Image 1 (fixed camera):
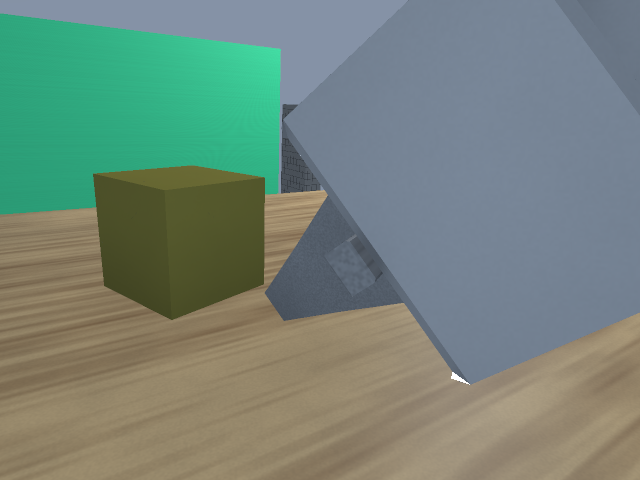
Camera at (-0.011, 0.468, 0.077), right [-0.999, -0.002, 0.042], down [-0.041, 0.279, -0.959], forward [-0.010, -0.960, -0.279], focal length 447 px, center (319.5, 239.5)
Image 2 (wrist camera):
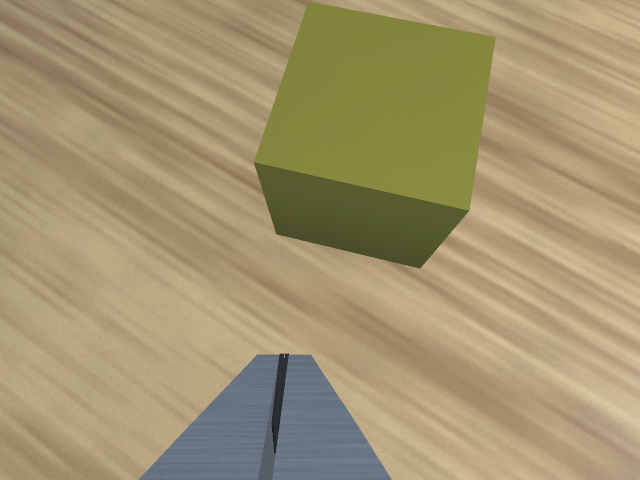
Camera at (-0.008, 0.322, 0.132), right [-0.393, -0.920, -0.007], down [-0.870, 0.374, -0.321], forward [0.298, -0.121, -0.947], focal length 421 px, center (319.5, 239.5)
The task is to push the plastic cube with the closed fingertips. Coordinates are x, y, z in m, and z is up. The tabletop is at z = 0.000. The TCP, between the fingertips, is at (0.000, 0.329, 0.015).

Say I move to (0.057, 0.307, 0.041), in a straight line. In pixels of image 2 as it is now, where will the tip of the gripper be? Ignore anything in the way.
(275, 111)

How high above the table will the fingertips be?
0.041 m

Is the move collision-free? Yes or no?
No
